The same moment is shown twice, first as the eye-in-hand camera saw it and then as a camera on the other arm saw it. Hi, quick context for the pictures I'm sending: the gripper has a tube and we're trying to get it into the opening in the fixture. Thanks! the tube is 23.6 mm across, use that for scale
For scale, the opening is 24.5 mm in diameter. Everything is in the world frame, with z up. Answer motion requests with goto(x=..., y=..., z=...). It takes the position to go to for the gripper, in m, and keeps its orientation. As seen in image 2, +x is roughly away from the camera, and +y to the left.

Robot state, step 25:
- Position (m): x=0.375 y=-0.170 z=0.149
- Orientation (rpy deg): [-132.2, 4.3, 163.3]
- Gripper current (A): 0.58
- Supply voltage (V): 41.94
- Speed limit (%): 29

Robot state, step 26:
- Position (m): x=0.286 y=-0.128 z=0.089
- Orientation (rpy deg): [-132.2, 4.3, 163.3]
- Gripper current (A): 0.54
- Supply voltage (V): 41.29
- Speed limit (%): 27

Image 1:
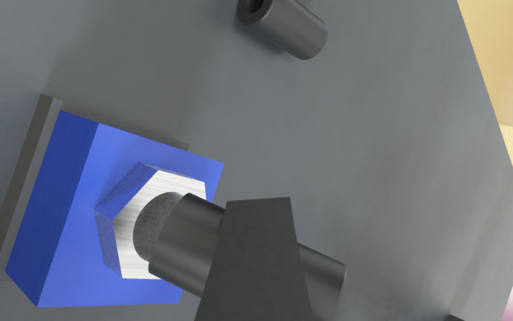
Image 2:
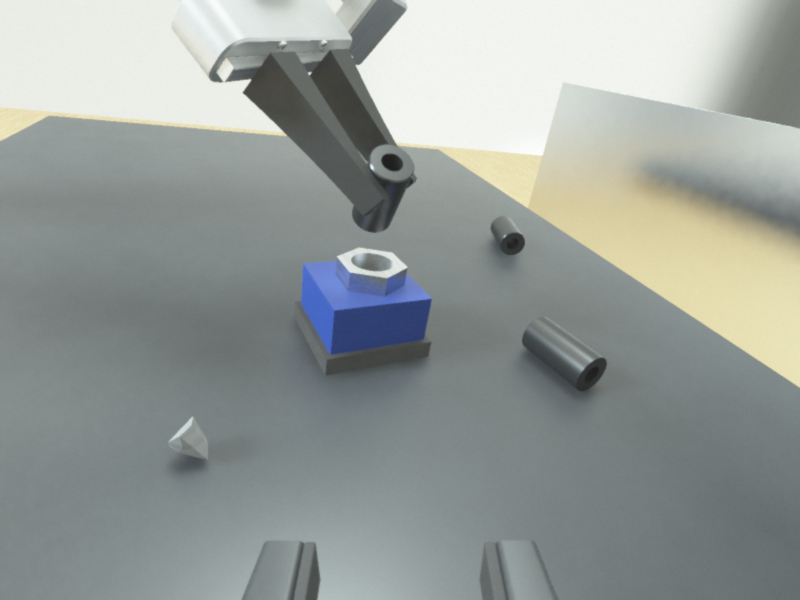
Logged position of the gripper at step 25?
x=0.375 y=-0.170 z=0.149
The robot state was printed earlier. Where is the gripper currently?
x=0.286 y=-0.128 z=0.089
